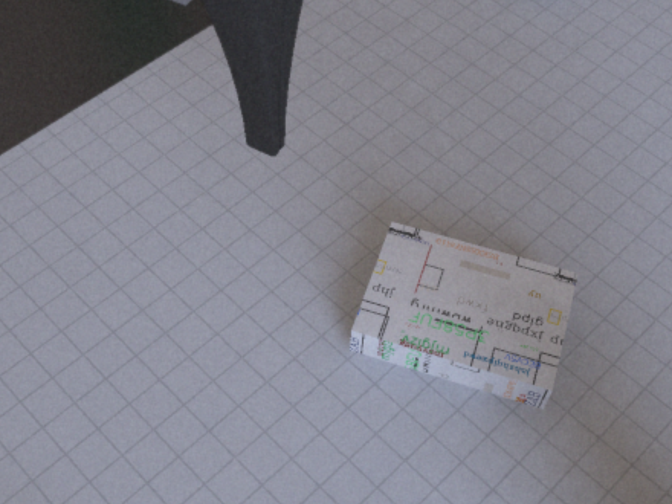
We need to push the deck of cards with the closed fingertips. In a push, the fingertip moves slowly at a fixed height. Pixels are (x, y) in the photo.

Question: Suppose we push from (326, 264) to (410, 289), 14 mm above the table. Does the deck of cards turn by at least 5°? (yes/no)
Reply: no

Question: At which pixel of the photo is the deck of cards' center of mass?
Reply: (464, 311)

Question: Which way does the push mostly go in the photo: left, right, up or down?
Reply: right
